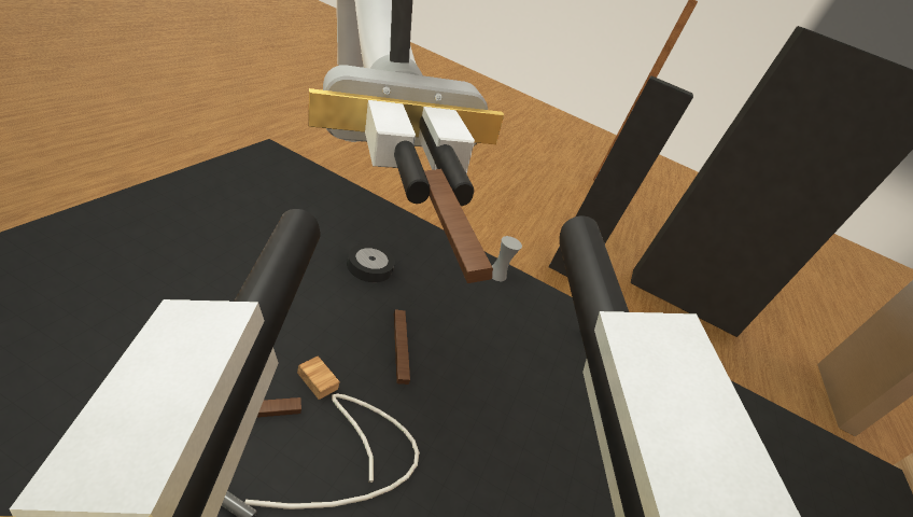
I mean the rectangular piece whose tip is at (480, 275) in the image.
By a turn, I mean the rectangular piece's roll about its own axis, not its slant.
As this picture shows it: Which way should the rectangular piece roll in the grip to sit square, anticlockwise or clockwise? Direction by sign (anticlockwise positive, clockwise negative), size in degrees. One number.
-12
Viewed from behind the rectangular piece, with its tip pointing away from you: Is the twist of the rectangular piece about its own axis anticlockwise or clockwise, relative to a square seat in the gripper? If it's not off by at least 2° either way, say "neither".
Clockwise
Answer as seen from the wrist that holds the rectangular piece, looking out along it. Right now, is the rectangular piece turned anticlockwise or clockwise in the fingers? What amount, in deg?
12° clockwise
